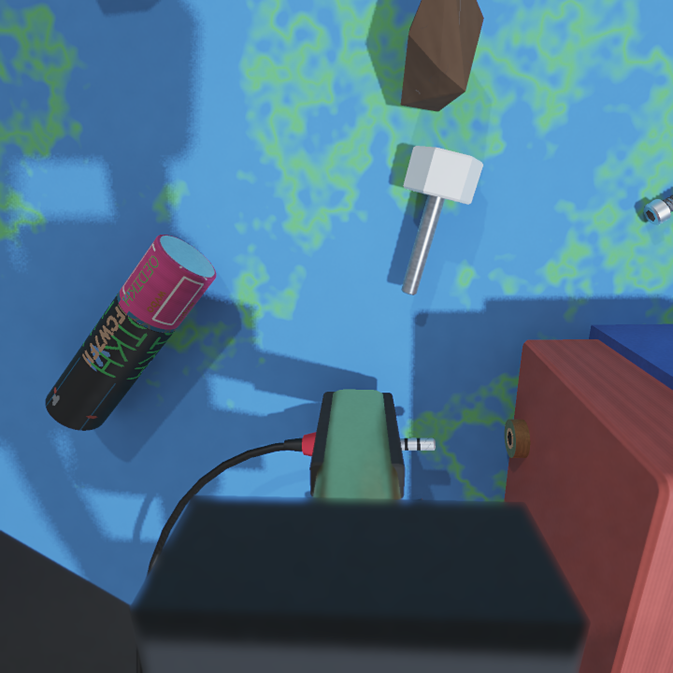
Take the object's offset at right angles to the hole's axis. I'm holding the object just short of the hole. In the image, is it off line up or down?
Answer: down

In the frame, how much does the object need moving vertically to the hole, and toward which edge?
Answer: 1.8 mm, toward the top edge

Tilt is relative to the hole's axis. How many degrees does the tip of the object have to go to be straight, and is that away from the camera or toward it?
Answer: 4.6°, away from the camera

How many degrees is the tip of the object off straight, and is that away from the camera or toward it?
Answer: 4.6°, toward the camera

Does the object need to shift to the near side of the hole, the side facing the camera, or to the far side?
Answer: far

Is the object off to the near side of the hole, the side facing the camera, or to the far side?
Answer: near
